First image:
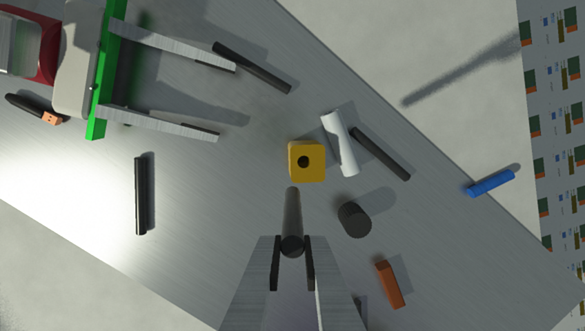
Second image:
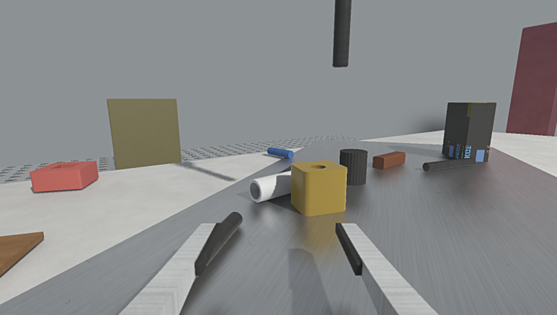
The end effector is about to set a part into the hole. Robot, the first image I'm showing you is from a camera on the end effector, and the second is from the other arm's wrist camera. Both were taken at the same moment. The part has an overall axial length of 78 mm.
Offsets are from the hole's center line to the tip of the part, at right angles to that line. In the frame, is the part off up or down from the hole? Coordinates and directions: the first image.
down
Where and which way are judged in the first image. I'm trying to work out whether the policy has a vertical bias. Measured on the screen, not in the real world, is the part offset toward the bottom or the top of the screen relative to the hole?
Bottom
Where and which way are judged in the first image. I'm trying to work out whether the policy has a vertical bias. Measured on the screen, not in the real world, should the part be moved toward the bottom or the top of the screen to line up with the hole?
Top
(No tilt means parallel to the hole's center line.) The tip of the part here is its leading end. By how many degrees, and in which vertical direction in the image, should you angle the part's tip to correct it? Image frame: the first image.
1.6° up
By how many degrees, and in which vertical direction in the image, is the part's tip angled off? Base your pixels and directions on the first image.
1.6° down
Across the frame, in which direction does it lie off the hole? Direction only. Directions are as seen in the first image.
left
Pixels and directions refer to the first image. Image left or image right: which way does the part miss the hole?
Image left
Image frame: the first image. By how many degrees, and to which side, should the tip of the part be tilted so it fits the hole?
3.9° to the left
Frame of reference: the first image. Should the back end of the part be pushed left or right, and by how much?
Right, 3.9°
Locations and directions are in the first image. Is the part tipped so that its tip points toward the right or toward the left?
Its tip points toward the right.
